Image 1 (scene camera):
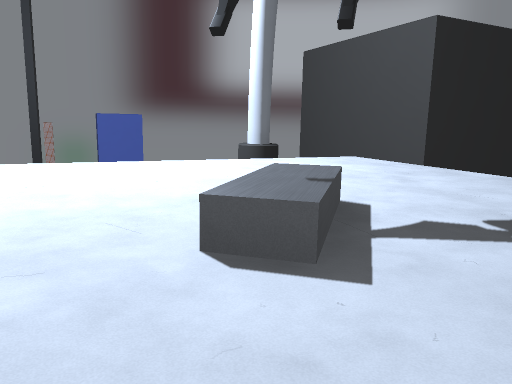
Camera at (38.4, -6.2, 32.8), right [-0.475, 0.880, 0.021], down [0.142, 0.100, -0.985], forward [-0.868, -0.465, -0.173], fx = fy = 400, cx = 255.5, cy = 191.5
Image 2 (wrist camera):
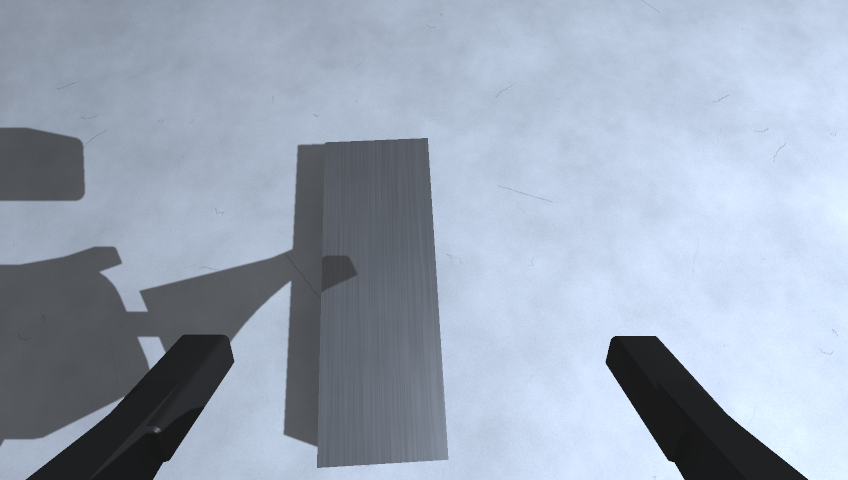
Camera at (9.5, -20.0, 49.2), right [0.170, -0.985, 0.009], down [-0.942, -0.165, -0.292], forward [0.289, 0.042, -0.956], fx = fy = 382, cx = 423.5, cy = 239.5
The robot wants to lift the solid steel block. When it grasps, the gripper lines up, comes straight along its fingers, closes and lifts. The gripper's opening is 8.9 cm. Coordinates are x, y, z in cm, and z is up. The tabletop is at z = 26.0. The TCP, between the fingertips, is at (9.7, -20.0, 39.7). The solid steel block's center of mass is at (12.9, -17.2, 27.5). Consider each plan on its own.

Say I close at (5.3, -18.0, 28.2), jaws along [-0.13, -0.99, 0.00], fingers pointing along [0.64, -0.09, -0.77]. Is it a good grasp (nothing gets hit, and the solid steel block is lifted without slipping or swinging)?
No

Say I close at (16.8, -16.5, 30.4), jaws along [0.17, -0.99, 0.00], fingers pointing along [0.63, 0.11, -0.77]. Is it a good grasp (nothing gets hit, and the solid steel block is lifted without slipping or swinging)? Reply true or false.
false

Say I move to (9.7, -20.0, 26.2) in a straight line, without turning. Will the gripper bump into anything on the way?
Yes

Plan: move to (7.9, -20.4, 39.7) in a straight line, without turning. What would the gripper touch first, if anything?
Nothing

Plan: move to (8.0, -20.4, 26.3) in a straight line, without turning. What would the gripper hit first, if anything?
The solid steel block

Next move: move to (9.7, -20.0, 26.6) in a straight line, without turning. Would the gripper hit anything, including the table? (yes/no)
yes
